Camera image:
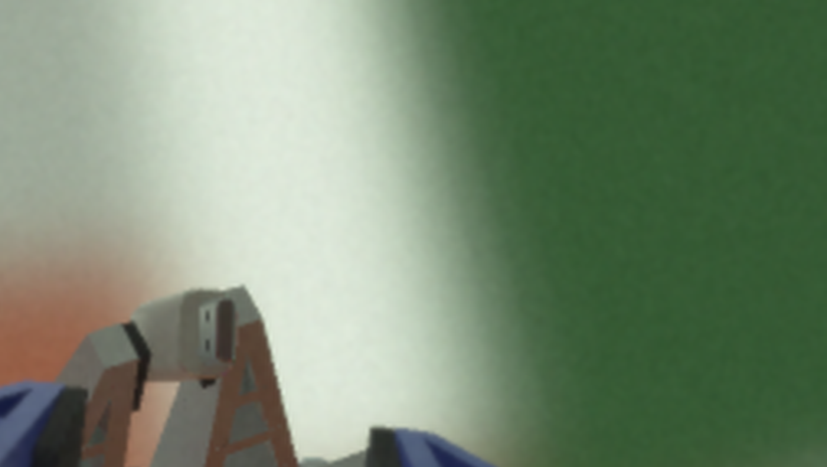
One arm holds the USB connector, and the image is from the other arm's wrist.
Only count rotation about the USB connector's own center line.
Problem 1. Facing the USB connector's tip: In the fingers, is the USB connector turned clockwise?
Yes

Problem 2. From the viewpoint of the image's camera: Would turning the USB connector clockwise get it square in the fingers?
No

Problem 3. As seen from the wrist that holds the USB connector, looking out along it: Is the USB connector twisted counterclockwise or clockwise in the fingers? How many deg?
Counterclockwise, 19°

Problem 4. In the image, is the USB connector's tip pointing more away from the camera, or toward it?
Toward

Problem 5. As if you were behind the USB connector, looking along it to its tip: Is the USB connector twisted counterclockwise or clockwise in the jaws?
Counterclockwise
